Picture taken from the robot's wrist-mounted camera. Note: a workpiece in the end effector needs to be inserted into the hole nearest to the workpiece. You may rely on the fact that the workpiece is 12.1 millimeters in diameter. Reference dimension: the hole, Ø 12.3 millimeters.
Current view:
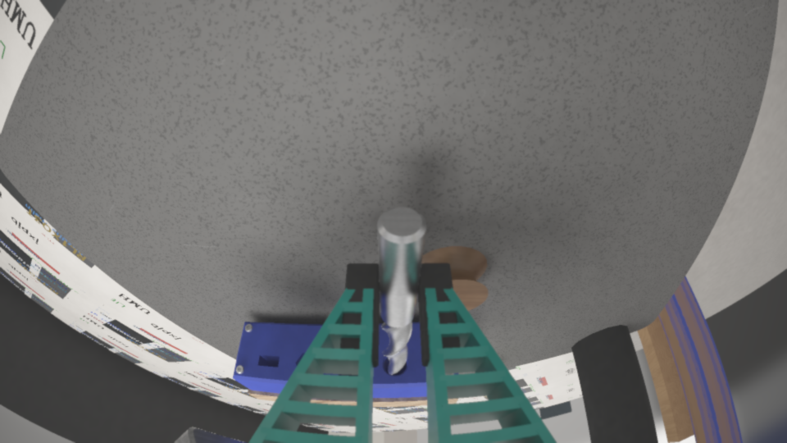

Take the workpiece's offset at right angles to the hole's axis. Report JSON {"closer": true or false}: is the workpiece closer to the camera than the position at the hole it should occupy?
{"closer": true}
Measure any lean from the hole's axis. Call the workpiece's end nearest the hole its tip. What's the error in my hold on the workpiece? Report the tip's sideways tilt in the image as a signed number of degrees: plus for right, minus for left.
-4°
